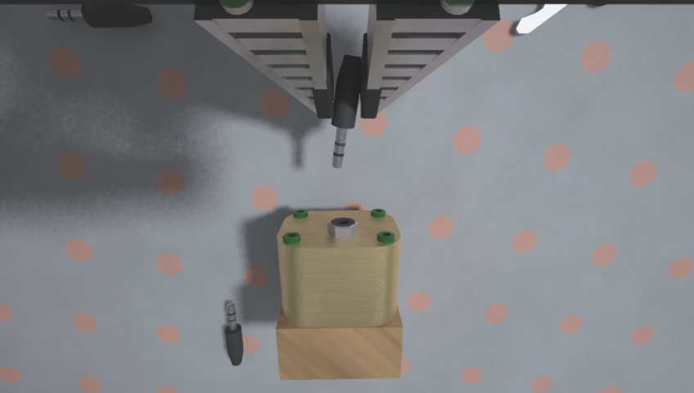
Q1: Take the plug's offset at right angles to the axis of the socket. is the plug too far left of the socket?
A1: yes
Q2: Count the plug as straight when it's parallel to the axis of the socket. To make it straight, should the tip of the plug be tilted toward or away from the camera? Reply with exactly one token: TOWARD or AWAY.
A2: TOWARD
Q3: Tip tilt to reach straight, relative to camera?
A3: 9° toward the camera.
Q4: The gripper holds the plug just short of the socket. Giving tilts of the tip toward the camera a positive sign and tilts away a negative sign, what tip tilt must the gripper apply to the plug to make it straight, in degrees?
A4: +9°
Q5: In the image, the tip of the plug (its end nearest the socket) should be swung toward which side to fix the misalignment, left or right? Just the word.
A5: right
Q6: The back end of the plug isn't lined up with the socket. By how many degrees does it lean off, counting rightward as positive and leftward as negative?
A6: +8°
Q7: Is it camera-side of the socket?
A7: No.
